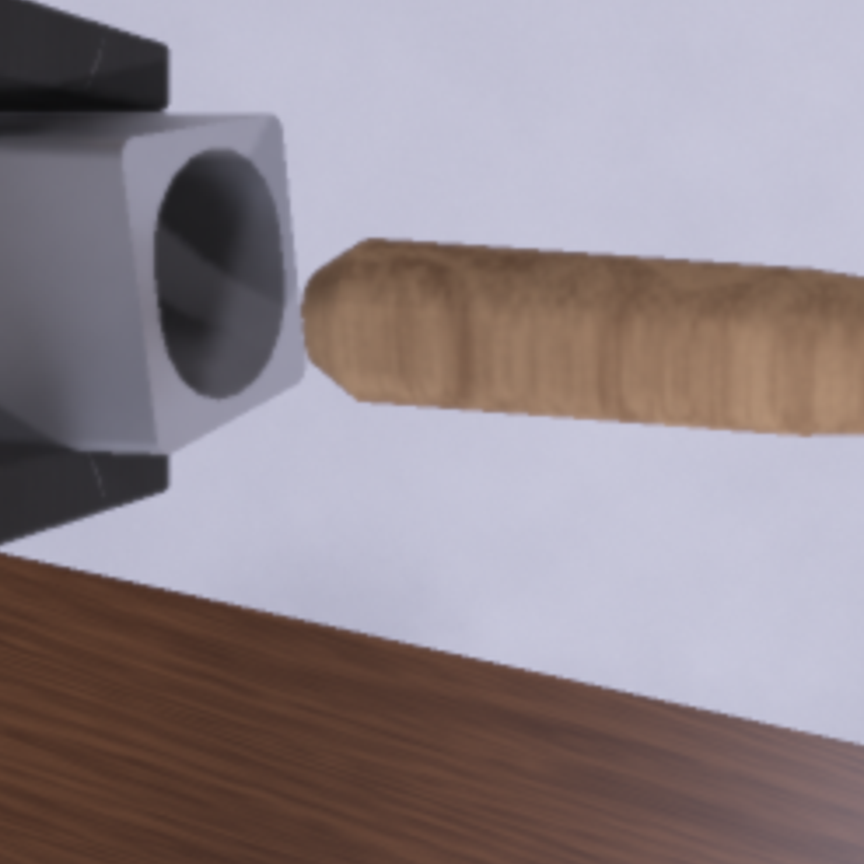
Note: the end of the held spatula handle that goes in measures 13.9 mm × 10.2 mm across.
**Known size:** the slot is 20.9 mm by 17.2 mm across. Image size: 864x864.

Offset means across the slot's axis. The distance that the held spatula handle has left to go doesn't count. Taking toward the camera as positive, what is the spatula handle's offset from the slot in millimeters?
-0.8 mm
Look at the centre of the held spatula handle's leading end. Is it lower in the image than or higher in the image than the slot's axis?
Lower
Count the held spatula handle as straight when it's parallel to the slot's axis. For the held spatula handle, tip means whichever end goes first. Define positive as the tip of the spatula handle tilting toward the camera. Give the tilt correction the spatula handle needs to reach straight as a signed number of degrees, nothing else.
-3.3
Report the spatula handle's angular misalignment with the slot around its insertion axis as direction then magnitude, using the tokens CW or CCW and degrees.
CCW 7.1
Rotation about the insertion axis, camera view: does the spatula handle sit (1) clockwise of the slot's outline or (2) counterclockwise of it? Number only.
2
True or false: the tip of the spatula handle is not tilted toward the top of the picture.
False
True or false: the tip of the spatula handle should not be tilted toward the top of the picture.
True
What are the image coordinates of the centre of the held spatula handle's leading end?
(321, 317)
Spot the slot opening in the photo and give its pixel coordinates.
(224, 274)
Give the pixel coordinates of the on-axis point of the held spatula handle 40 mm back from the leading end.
(800, 352)
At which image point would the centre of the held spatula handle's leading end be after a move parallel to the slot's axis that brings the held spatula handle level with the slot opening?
(228, 314)
